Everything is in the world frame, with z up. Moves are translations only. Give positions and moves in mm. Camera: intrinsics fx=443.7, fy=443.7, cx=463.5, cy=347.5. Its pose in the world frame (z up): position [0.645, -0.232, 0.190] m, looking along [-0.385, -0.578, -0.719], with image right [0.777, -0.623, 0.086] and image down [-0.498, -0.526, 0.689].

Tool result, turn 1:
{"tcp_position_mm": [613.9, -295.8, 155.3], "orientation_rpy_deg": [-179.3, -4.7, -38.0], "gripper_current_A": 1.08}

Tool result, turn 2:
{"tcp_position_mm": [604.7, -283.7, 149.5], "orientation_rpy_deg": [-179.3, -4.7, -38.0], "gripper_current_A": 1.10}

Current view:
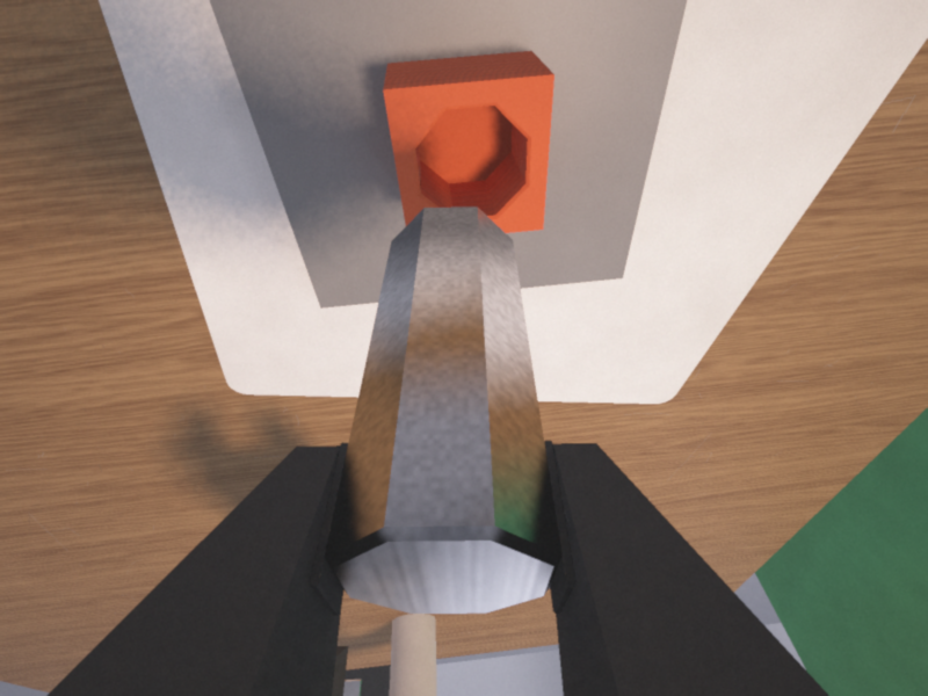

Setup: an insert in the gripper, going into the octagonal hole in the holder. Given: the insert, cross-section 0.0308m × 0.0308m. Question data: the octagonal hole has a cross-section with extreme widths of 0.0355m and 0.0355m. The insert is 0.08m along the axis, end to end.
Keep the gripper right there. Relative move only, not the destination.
[0.0, 0.0, 0.0]
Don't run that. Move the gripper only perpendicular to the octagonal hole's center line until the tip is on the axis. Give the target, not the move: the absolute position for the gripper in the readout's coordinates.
[616.5, -284.2, 149.5]
